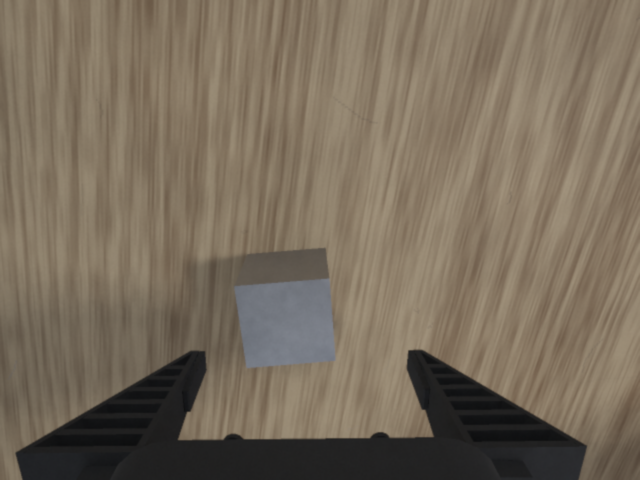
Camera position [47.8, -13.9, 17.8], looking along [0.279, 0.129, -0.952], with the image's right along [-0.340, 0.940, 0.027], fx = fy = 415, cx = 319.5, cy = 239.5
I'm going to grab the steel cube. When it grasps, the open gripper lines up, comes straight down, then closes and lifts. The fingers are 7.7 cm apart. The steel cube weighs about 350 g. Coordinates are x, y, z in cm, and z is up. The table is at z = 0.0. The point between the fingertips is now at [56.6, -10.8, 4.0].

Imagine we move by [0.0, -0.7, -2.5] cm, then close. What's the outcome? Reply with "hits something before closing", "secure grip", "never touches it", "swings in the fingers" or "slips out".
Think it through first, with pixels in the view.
Open fingertips: [204, 323] and [379, 322]
Their height above the table: 1.4 cm
Way in: clear.
The fingers overlap it by 2.1 cm from their tips.
Width at the pads: 3.5 cm
Once gripped, the pads press on it about 5° from head-on.
Weight: about 350 g
Center of mass: [288, 303], 1.1 cm horizontally from the middle of where it's gripped
The pads can hold that.
Answer: secure grip
